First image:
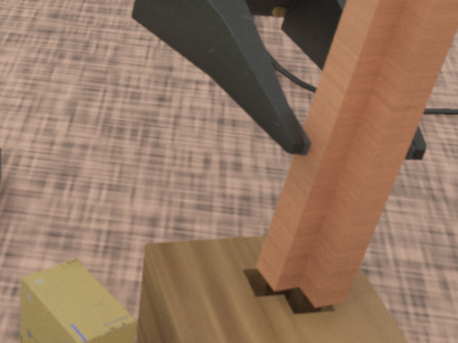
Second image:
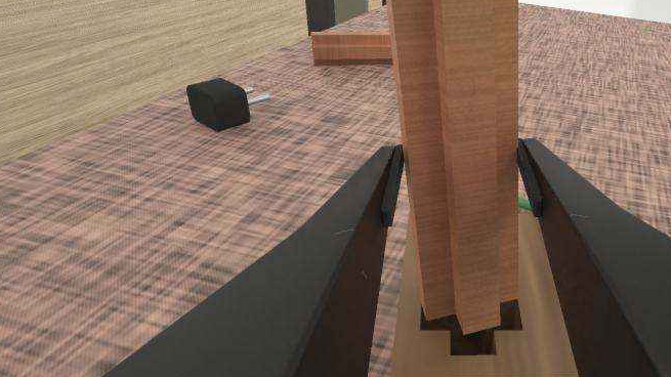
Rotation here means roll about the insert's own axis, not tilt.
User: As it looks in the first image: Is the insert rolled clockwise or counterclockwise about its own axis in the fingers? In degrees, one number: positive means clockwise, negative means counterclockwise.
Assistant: -13

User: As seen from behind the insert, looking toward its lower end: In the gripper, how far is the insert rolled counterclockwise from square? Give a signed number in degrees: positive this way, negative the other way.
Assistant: 13

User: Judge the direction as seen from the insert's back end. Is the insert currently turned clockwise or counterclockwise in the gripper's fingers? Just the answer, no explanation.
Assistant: counterclockwise

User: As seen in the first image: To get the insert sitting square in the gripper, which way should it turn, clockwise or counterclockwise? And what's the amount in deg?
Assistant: clockwise, 13°
